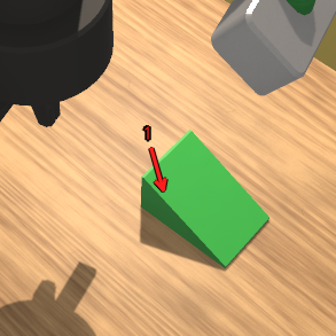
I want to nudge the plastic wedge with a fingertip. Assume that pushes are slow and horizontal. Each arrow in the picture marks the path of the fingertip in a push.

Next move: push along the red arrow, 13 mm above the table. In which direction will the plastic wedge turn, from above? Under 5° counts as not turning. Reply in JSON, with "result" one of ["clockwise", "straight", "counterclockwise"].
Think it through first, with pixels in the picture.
The push goes from (151, 149) to (163, 189).
In the picture, it goes mostly down.
The center of mass is at (193, 194).
The push's line passes left of the center of mass.
Pushing down, left of the center of mass, turns it counterclockwise.
Answer: {"result": "counterclockwise"}
